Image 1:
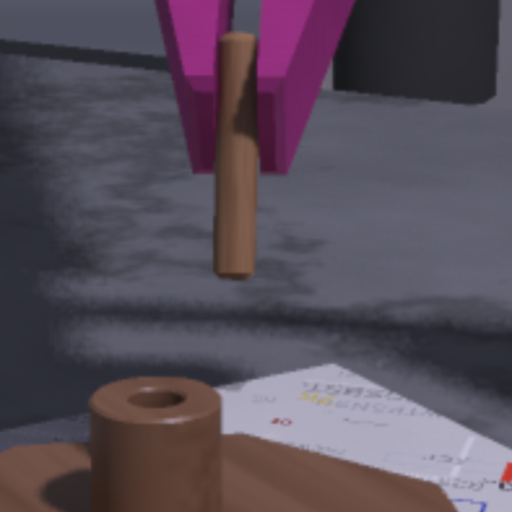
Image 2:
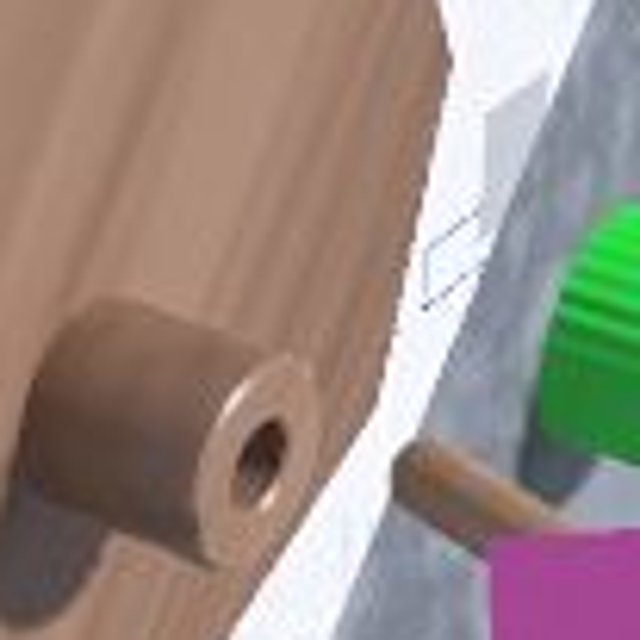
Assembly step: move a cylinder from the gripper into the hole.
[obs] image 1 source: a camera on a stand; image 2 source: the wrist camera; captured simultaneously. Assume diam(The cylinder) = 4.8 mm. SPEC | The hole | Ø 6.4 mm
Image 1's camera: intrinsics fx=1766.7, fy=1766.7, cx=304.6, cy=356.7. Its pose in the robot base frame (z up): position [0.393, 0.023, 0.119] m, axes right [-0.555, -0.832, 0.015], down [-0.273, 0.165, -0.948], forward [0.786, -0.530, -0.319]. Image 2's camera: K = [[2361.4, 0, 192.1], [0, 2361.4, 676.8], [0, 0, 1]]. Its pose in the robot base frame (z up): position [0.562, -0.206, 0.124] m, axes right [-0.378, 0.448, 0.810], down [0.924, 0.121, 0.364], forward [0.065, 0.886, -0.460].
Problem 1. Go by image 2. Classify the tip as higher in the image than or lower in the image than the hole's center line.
higher

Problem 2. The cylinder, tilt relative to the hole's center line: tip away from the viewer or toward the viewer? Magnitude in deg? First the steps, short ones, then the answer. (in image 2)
If it were straight, the cylinder would be seen about 65° from end-on
It's seen about 57° from end-on
Its tail end leans 65 - 57 = 8° toward the viewer, so its tip points away from the viewer
So: away, 8 degrees

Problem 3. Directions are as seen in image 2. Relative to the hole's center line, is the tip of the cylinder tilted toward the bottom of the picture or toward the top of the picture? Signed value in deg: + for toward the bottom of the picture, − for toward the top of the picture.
-11

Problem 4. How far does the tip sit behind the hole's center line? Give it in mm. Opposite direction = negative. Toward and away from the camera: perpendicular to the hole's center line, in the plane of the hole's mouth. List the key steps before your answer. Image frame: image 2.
Image 2: tip at (407, 463), hole at (261, 468)
Image 1: tip at (233, 279), hole at (155, 397)
Let g be the gap along the axis, d the offset away from image 2's camera, and s the offset downward in image 2
s ≈ -3.6 mm
In image 2 it looks 8.0 mm out along the axis: 0.88 g + 0.47 d + 0.01 s = 8.0
In image 1 it looks 8.8 mm across the axis (right is positive): -0.85 d - 0.52 s = 8.8
Solving: g = 13.5 mm, d = -8.2 mm
So: -8.2
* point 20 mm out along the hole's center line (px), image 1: (153, 224)
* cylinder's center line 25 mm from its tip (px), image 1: (239, 52)
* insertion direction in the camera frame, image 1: [-0.01, 0.95, 0.32]
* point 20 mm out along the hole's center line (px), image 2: (527, 572)
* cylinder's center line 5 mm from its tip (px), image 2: (466, 502)
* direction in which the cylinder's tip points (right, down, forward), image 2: [-0.65, -0.51, 0.56]
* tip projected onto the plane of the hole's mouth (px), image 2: (225, 394)
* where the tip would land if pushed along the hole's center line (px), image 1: (233, 392)
